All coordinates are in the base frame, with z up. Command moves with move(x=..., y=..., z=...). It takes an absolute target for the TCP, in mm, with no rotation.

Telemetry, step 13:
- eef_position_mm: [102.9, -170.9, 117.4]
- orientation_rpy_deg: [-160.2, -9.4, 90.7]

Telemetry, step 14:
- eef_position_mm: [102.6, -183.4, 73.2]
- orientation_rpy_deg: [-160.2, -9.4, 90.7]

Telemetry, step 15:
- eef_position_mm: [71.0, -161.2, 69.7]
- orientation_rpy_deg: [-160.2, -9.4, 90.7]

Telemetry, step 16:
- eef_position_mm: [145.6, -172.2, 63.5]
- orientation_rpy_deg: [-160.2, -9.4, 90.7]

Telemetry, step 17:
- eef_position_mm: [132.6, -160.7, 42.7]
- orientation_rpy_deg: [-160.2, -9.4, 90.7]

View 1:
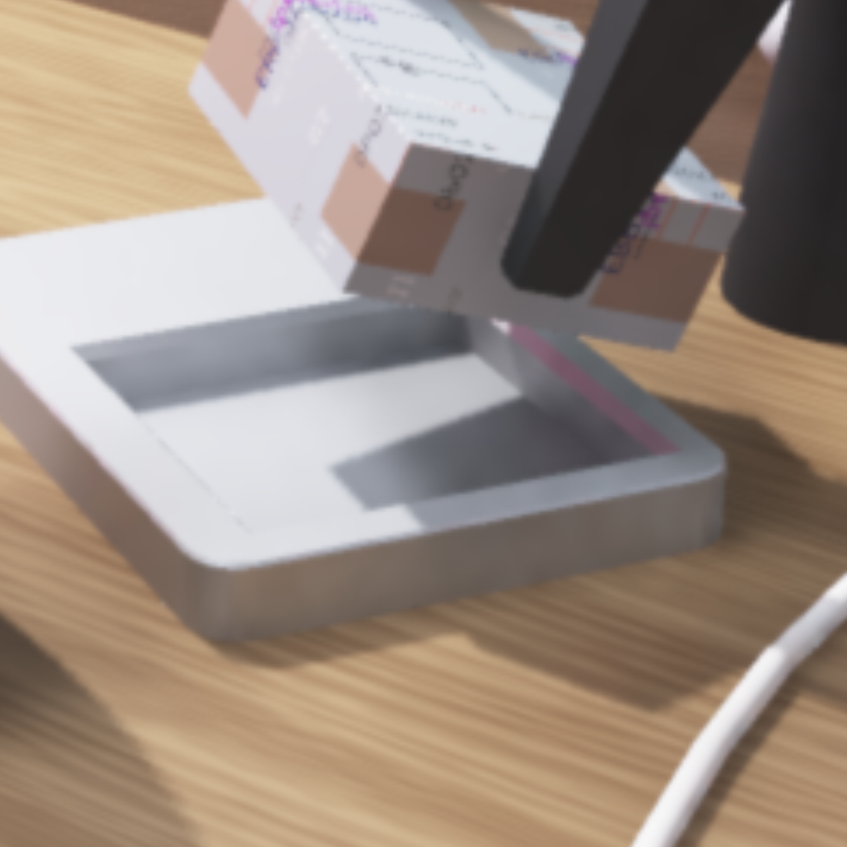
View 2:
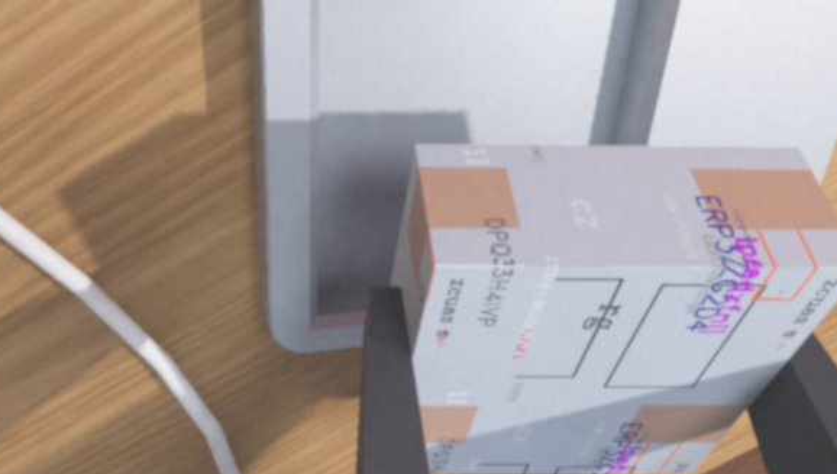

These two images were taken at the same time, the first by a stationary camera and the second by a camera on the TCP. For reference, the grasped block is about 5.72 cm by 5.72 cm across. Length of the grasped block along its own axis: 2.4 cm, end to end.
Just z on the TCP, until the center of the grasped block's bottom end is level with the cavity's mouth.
move(x=132.6, y=-160.7, z=18.8)

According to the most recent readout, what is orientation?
[-160.2, -9.4, 90.7]

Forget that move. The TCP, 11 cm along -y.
move(x=132.6, y=-270.7, z=42.7)
